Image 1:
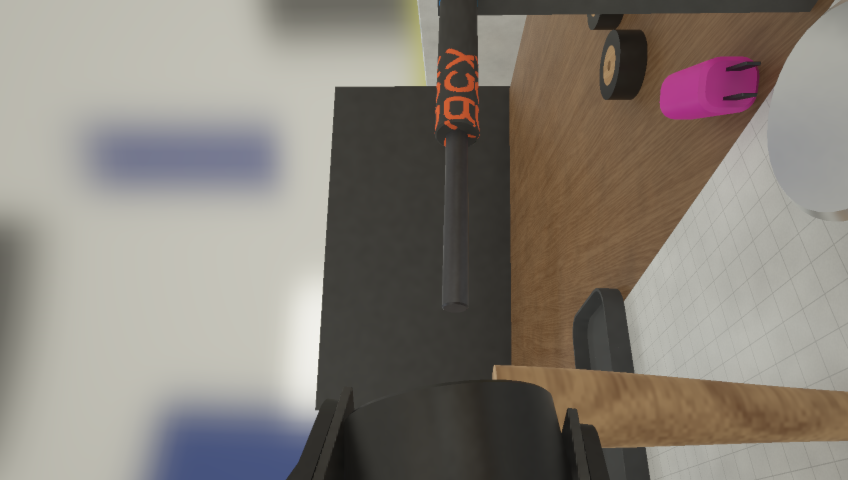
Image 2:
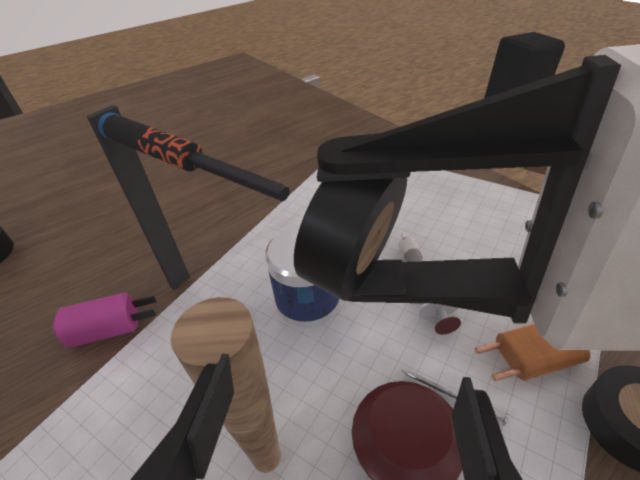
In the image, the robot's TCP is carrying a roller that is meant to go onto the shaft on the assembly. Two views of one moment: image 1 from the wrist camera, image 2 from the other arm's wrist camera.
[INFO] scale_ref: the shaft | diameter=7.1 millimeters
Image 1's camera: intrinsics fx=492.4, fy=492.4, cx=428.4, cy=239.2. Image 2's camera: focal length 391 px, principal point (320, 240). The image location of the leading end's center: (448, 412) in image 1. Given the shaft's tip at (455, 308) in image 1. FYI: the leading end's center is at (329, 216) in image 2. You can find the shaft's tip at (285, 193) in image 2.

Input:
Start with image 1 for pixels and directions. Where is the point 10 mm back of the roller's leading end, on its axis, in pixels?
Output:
(454, 455)
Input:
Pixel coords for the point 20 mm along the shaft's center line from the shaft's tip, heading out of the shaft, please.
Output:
(454, 385)
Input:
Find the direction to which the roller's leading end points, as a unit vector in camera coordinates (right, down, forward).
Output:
[-0.11, -0.83, 0.54]
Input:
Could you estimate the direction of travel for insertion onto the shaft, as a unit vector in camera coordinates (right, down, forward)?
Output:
[0.04, -0.88, 0.48]
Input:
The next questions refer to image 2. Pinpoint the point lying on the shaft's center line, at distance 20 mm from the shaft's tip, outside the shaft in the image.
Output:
(324, 209)
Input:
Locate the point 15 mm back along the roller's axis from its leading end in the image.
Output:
(364, 233)
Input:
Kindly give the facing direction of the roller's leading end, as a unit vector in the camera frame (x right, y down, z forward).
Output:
[-0.85, -0.42, 0.31]
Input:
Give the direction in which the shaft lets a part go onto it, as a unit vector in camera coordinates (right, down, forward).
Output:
[-0.81, -0.36, 0.46]
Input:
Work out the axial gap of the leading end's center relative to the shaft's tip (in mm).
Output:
26 mm
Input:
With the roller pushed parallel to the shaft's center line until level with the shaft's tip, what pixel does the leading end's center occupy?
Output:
(278, 196)
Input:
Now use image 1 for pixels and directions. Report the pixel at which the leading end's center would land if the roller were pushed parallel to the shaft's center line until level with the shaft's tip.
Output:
(449, 313)
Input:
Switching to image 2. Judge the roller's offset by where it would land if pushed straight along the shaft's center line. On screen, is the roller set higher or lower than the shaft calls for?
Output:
lower
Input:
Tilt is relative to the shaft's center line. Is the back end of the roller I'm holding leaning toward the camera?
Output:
No.
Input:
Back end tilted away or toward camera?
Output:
away
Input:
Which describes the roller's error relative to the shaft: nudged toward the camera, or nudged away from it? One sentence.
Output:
It's nudged toward the camera.
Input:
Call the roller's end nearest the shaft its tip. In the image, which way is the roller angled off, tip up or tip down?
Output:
Tip up
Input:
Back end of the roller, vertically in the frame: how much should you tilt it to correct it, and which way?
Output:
3.4°, up
